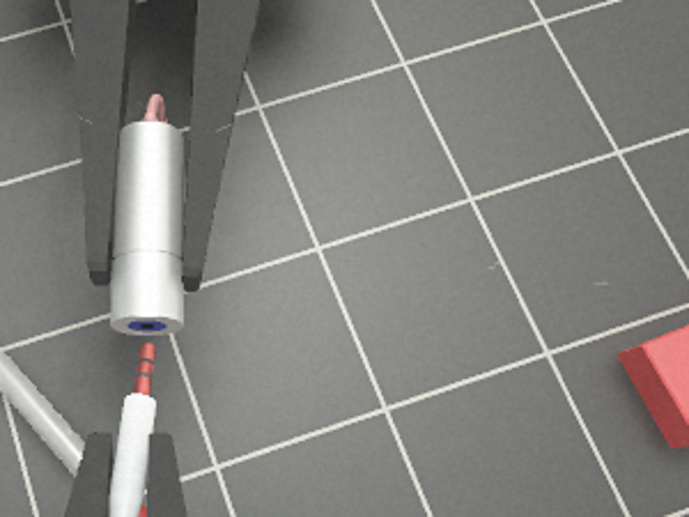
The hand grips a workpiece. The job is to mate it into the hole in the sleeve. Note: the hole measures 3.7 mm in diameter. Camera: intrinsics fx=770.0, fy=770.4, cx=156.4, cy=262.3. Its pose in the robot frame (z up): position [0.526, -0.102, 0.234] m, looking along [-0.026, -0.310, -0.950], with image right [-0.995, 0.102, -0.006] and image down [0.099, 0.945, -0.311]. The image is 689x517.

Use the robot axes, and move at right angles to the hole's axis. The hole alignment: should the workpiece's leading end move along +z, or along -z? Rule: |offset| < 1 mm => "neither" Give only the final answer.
-z

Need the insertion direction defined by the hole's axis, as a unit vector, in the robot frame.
[-0.11, -0.99, -0.05]

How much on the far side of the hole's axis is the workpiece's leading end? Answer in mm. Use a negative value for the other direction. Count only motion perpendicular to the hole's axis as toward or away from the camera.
-3

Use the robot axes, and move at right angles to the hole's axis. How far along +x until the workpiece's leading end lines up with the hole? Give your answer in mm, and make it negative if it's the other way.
1

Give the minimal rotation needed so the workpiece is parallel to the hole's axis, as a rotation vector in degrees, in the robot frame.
[-18, 2, 6]

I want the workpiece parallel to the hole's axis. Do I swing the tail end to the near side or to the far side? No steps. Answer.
far side

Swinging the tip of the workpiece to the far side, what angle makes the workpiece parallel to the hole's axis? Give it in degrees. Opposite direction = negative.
-18

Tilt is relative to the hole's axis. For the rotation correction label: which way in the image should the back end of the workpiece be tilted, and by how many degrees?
Right, 7°

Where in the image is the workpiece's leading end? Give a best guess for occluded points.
(148, 346)

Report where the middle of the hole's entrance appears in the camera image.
(146, 326)

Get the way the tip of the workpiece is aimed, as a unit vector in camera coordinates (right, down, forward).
[0.12, -0.77, 0.62]

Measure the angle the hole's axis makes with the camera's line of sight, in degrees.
74

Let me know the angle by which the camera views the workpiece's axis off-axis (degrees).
58

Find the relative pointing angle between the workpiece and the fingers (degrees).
16

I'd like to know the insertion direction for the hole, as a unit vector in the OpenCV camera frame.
[0.01, -0.93, 0.35]

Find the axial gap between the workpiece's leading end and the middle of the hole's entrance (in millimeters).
6

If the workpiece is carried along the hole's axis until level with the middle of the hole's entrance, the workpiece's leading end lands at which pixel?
(149, 321)
